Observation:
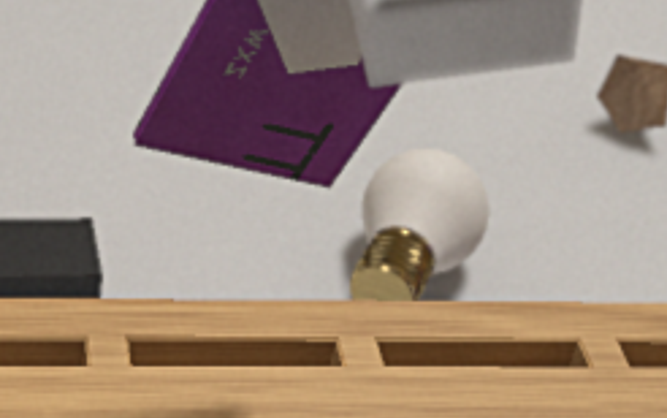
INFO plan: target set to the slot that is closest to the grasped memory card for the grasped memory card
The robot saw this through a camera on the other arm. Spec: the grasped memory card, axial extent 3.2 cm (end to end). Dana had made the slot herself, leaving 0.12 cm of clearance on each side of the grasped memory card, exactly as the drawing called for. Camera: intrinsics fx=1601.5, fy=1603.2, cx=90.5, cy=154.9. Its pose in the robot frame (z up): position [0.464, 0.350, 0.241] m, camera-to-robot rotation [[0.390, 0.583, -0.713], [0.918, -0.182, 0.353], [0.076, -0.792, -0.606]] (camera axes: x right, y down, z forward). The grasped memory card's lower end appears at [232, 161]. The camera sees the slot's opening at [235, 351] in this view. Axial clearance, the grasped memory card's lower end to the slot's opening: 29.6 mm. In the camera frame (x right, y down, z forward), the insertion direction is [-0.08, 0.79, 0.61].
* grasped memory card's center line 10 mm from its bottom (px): [269, 101]
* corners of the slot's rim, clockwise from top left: [128, 338], [336, 338], [343, 364], [131, 363]
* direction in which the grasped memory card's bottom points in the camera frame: [-0.35, 0.65, 0.68]
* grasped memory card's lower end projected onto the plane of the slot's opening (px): [201, 351]

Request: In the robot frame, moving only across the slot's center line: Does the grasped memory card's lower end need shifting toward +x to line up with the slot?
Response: yes

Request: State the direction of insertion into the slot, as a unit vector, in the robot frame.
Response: [0.00, 0.00, -1.00]

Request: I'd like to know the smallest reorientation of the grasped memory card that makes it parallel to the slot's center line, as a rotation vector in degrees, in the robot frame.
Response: [11, -14, 0]

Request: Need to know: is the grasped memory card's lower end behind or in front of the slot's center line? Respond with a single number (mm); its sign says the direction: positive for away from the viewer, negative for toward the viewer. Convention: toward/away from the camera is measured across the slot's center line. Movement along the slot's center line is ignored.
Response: -1.2

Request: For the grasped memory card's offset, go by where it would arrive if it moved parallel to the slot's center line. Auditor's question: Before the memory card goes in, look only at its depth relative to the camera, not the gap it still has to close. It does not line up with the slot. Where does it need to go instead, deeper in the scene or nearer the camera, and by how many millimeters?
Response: Deeper in the scene, 1.2 mm

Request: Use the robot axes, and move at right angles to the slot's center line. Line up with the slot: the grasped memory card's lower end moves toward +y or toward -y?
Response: +y

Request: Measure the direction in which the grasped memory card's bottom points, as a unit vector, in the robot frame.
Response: [-0.24, -0.20, -0.95]

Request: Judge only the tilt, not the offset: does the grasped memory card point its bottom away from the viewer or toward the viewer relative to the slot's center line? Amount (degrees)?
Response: 5° away

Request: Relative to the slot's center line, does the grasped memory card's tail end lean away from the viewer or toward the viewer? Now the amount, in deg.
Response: 5° toward
